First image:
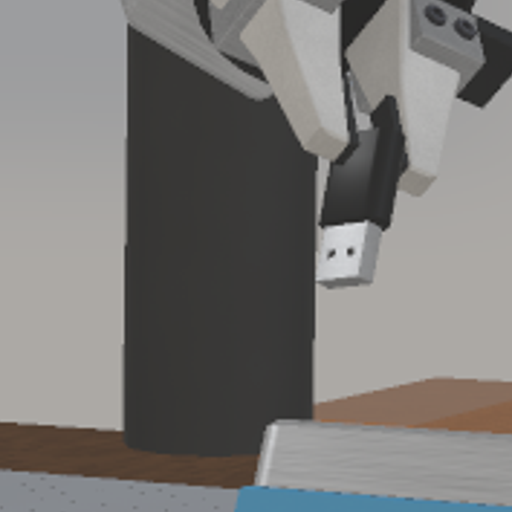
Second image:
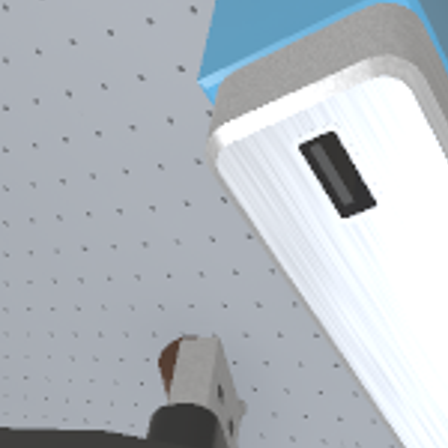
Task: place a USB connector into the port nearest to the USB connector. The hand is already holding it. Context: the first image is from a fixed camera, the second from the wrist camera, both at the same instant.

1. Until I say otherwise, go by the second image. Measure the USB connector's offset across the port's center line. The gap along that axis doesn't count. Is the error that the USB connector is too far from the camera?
Yes
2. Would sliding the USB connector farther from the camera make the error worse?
Yes
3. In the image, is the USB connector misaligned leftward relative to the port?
Yes
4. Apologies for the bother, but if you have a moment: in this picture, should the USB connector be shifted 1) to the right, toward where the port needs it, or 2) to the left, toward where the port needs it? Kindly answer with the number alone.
1
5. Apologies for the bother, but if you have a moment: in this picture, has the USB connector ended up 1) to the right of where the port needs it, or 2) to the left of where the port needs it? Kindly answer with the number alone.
2
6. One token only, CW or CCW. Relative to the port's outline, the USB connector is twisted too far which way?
CW
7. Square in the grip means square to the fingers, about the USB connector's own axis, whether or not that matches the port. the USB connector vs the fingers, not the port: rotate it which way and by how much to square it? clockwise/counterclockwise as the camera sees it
clockwise, 16°
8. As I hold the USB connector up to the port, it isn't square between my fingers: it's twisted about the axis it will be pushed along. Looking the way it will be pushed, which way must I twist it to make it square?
Clockwise
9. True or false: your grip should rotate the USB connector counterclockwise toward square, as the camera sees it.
False
